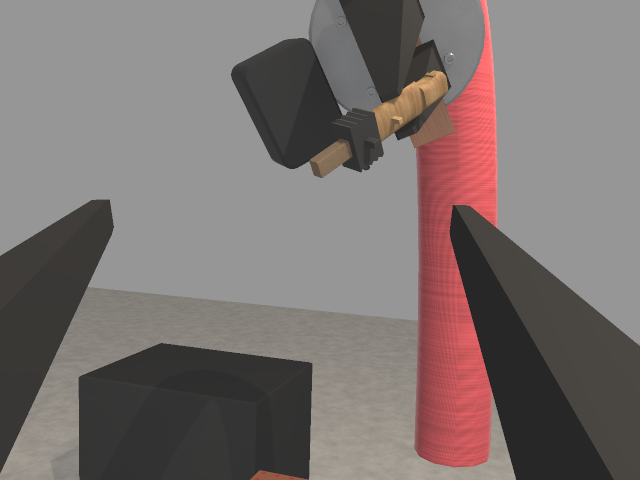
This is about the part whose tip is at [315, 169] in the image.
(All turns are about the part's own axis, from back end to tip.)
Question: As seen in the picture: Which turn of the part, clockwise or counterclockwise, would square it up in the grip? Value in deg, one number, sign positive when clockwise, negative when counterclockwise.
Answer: -15
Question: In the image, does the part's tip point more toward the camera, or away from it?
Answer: Toward
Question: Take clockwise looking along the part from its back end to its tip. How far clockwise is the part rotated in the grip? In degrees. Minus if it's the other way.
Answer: -15
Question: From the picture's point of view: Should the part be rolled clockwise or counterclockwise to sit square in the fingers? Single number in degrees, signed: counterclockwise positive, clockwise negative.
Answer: +15
